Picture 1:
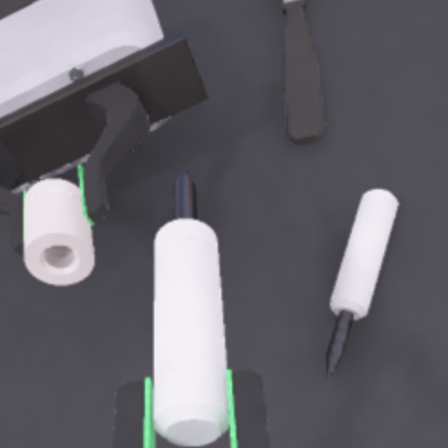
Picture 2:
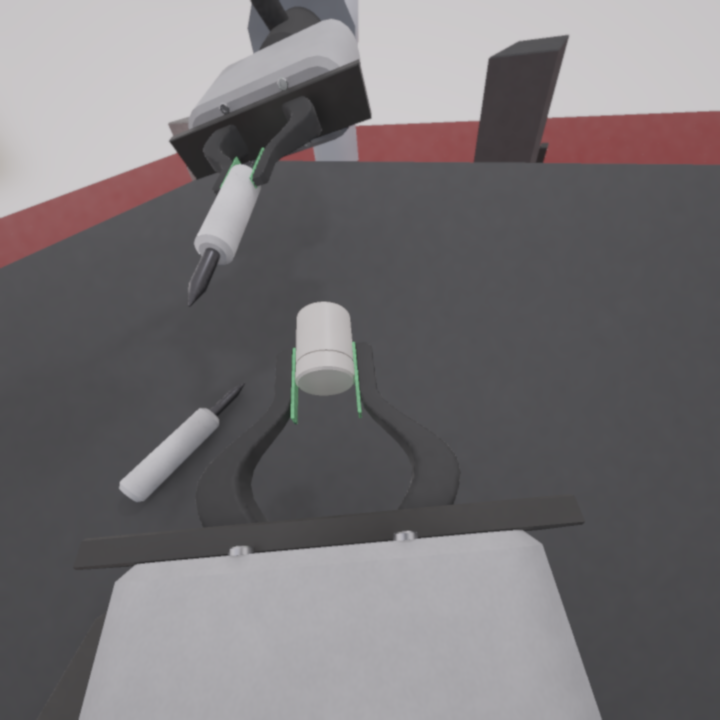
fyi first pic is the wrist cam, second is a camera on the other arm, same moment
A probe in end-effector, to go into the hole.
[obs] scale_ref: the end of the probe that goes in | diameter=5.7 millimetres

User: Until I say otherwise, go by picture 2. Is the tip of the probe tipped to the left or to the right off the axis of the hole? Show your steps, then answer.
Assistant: Tip at (189, 306)
50 mm back along its center line: (230, 213)
If it were straight, that would be at (213, 215)
The difference has a component of 18.5 px to the right
At about 2.66 px/mm, that's 18.5 / 2.66 = 7.0 mm
Its back end leans asin(7.0 / 50) = 8° that way, so its tip points to the left
Answer: Left

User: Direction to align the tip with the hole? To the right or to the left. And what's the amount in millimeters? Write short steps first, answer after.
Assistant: Tip at (189, 306), hole at (323, 320)
Gap along the axis ≈ 2.2 mm
Pushed straight in, it lands at (187, 311)
Its miss has a component of 135.8 px to the left
Scale that way ≈ 3.06 px/mm
Offset = 135.8 / 3.06 = 44.4 mm
Answer: Right, 44.4 mm

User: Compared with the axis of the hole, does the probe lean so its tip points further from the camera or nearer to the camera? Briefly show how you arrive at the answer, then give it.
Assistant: Tip at (189, 306)
50 mm back along its center line: (230, 213)
If it were straight, that would be at (213, 215)
The difference has a component of 6.5 px nearer to the camera
At about 2.16 px/mm, that's 6.5 / 2.16 = 3.0 mm
Its back end leans asin(3.0 / 50) = 3° that way, so its tip points further from the camera
Answer: Further

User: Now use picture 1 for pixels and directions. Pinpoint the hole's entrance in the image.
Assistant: (60, 260)

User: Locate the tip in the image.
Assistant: (183, 167)

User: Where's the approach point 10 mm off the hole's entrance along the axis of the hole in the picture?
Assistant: (61, 284)

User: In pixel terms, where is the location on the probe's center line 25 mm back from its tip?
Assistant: (186, 236)

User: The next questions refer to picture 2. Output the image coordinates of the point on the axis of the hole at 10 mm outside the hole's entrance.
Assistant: (322, 299)

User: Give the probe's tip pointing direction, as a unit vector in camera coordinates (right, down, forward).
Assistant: [-0.08, 0.86, -0.51]

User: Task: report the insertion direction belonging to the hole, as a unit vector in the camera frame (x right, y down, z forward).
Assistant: [0.08, 0.85, -0.52]

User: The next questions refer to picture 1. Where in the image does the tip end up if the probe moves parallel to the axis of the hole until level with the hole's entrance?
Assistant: (182, 162)
